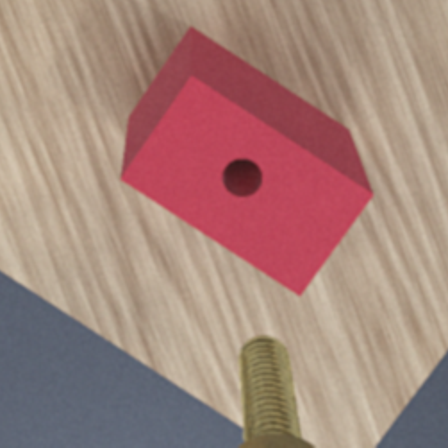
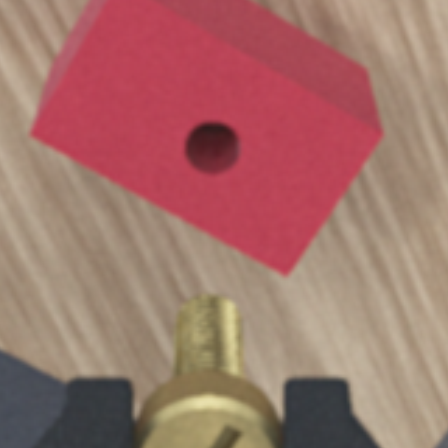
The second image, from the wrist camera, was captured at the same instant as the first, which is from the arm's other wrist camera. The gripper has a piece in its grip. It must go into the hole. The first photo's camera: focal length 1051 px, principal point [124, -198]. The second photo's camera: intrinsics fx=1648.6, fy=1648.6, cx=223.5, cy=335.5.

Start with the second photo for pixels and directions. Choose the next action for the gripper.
It's lined up and straight, so push it straight in.

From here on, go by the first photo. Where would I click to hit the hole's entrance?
[242, 177]

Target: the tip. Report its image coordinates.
[264, 358]

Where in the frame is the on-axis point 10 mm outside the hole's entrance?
[245, 200]

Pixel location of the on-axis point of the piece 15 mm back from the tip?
[271, 426]

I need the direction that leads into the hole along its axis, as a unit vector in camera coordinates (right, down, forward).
[0.06, -0.11, 0.99]

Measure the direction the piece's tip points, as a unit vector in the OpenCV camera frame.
[0.06, -0.11, 0.99]

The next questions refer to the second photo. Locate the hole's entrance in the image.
[212, 148]

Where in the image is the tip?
[208, 322]

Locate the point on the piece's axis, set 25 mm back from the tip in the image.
[208, 428]

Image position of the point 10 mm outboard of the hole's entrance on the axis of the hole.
[212, 172]

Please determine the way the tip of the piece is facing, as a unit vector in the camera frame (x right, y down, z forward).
[-0.01, -0.45, 0.89]

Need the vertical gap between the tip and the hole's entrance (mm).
59.3 mm

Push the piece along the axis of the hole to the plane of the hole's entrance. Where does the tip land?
[212, 147]

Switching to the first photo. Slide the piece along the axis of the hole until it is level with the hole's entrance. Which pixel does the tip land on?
[242, 178]
